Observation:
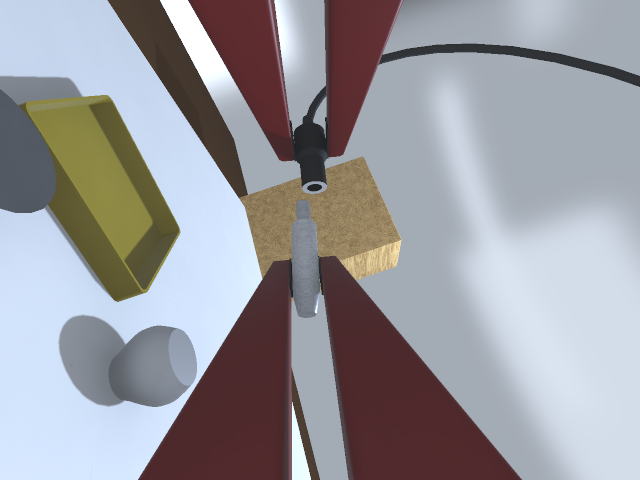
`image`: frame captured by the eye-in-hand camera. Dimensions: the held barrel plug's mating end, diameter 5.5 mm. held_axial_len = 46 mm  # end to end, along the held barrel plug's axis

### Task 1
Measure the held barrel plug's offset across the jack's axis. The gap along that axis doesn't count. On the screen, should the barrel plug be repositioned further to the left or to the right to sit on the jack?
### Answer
It should be repositioned further to the right.
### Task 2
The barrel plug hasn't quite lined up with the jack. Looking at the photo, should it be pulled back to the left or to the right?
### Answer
It should be pulled back to the right.
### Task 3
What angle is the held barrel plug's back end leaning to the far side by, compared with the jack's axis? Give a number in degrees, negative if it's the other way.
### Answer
-11
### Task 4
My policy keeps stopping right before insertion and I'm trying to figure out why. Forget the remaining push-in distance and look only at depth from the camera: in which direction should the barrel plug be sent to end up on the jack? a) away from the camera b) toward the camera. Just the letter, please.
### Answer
b
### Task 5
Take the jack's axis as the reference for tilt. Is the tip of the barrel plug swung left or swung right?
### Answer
It's swung right.
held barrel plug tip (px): (303,202)
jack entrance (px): (314,187)
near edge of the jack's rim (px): (314,183)
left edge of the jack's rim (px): (307,188)
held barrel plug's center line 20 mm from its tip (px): (304,246)
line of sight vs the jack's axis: 61 degrees
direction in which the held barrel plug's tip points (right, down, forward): [-0.06, -0.85, 0.52]
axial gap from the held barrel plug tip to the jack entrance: 3.7 mm
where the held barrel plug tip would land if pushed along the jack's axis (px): (302,194)
